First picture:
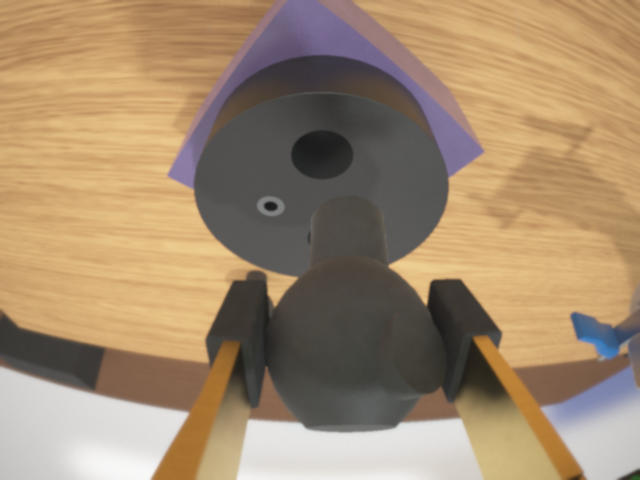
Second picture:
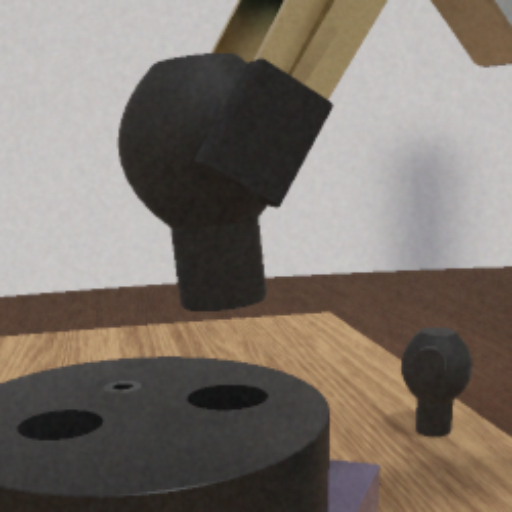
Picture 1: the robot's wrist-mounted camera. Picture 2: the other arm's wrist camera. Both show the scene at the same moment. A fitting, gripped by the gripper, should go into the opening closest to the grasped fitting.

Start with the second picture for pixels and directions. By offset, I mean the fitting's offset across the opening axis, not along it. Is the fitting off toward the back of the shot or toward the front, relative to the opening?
Toward the front
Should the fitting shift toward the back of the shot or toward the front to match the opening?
Toward the back
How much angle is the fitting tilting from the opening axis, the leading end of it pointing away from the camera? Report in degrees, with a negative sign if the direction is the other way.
0
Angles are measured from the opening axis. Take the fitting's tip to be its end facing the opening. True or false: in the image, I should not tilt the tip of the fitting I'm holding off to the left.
False
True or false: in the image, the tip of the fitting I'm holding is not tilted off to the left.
True
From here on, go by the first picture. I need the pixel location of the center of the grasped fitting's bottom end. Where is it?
[347, 218]
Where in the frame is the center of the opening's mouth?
[322, 156]
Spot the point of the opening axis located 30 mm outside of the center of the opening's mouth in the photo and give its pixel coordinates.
[322, 211]
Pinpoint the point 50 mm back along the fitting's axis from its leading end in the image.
[350, 366]
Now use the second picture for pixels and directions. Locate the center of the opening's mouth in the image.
[227, 396]
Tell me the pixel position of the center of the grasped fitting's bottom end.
[223, 301]
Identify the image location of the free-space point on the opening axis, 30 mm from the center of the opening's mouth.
[223, 298]
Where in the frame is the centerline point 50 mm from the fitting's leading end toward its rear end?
[202, 122]
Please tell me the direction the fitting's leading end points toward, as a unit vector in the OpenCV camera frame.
[0.12, 0.95, 0.29]
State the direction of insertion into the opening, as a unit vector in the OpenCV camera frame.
[0.04, 0.96, 0.28]
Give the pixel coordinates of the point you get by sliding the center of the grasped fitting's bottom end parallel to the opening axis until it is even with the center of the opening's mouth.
[227, 406]
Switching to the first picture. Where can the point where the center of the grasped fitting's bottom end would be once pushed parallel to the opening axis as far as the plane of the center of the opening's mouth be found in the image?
[343, 161]
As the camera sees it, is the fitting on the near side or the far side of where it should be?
the far side
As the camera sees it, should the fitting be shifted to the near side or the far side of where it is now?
the near side
